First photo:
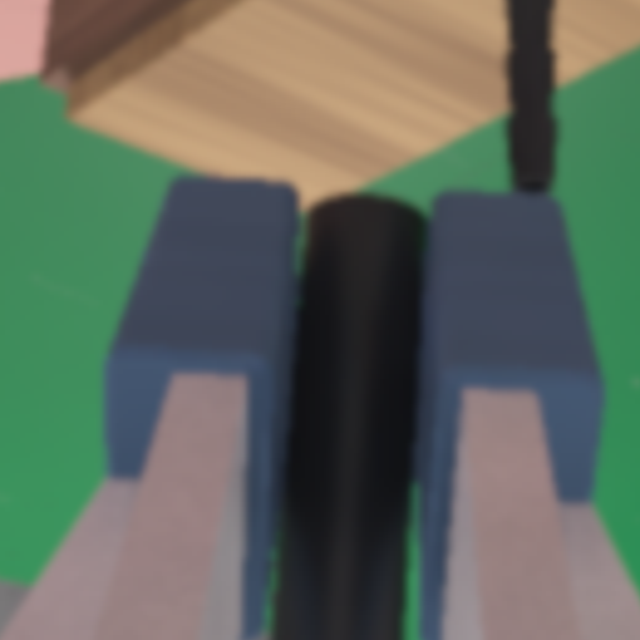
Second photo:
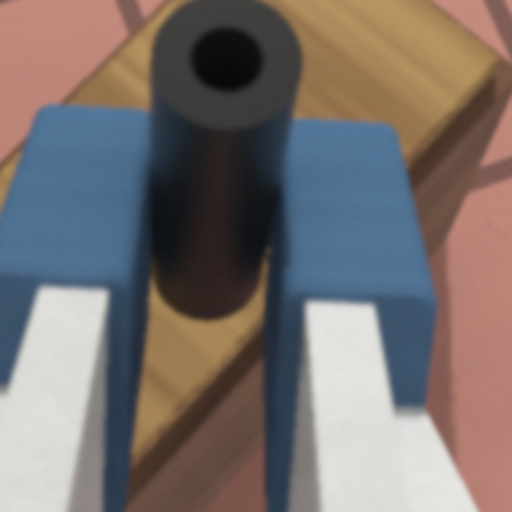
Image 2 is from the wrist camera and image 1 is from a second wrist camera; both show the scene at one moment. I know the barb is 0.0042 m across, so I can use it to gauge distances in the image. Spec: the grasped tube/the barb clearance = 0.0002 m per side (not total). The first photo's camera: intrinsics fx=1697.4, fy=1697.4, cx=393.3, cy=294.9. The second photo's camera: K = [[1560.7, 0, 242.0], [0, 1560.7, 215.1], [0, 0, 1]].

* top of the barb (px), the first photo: (532, 187)
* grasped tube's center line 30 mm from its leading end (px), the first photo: (338, 613)
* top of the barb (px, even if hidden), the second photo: (62, 290)
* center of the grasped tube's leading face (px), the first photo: (367, 215)
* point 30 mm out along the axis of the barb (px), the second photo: (19, 170)
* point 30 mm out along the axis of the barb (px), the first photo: (538, 580)
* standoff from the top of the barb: 1.9 mm
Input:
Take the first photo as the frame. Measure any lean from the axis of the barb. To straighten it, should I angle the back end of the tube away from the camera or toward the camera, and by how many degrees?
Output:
Toward the camera, 3 degrees
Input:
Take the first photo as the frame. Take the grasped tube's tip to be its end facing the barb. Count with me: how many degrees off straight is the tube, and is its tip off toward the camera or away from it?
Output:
3 degrees, toward the camera.
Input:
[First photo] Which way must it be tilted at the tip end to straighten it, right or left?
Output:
left
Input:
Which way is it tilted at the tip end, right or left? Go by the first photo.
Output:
right
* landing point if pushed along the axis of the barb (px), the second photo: (206, 275)
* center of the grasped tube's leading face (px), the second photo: (206, 269)
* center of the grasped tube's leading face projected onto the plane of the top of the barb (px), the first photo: (367, 193)
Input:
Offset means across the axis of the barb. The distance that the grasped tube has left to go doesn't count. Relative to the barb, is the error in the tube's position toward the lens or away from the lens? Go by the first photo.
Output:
Away from the lens
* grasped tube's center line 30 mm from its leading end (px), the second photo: (220, 120)
